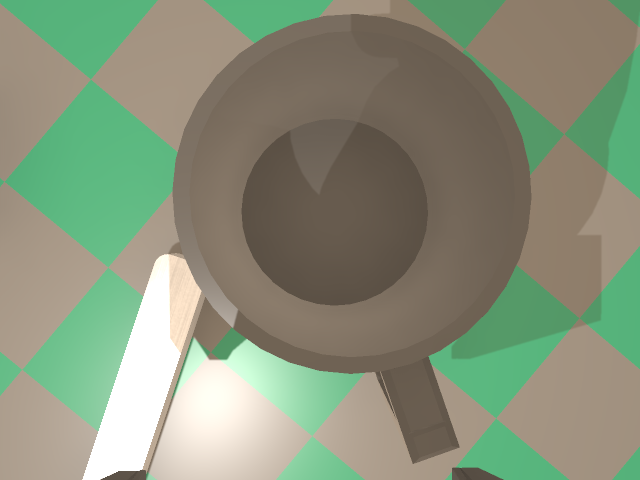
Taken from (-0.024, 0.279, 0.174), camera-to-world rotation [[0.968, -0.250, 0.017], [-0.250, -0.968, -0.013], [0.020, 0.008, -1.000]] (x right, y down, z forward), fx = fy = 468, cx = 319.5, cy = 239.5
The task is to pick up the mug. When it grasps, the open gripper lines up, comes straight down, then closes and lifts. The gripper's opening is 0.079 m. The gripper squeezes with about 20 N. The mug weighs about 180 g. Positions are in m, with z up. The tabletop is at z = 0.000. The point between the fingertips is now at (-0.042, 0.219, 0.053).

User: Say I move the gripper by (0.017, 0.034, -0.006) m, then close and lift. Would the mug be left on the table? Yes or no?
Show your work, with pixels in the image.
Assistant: Open fingertips: (184, 330) and (475, 329)
Their height above the table: 0.047 m
Way in: clear.
The fingers overlap it by 0.030 m from their tips.
Width at the pads: 0.033 m
Once gripped, the pads press on it head-on.
Weight: about 180 g
Center of mass: (346, 226), 0.028 m horizontally from the middle of where it's gripped
The pads can hold that.
Answer: No

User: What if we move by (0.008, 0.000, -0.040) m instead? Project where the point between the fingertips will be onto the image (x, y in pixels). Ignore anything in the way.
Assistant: (324, 410)

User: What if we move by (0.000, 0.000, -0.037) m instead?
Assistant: (303, 420)

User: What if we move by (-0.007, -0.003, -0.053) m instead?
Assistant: (286, 416)
